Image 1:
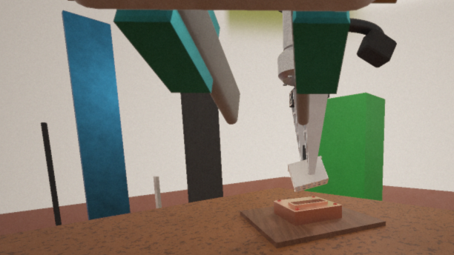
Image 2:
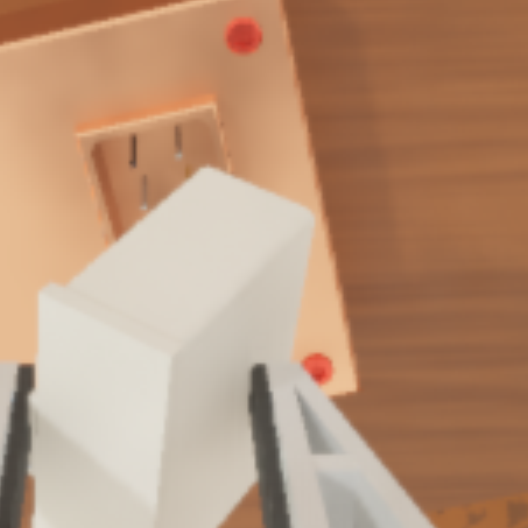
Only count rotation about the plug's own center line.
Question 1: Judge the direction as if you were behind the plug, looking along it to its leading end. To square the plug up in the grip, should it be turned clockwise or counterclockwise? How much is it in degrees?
Counterclockwise, 4.1°
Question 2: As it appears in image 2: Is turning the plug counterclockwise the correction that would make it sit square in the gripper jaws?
Yes
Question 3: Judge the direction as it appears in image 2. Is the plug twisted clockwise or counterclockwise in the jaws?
Clockwise
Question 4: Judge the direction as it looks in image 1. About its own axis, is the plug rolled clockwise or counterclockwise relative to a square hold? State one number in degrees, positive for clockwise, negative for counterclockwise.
-4.1
